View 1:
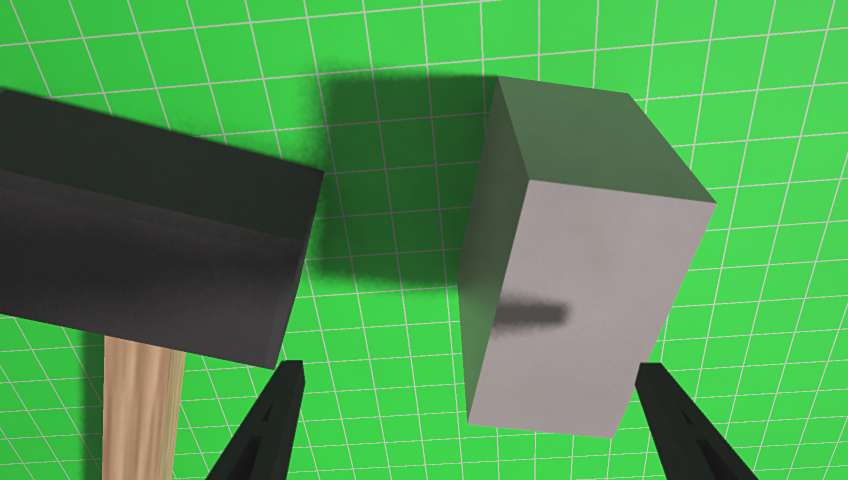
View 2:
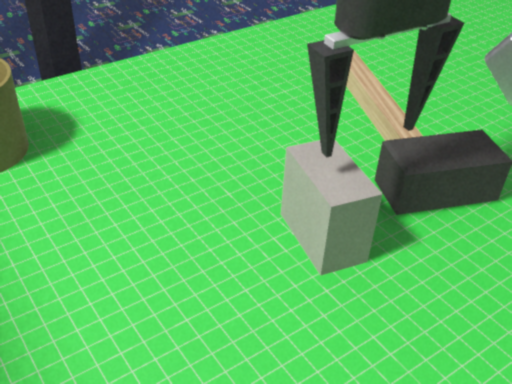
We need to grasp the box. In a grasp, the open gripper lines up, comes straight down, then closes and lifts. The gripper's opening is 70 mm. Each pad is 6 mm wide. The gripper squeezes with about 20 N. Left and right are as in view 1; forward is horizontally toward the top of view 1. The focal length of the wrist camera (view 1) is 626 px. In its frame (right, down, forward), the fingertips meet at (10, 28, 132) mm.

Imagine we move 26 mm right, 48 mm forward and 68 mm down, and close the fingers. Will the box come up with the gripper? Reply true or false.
false

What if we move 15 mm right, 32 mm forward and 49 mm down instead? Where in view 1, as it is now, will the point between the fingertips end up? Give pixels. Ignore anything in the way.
(524, 136)

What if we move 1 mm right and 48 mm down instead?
(462, 248)

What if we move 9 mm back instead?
(469, 401)

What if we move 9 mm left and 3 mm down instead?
(426, 362)

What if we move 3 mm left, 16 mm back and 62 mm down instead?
(448, 266)

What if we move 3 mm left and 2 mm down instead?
(456, 364)
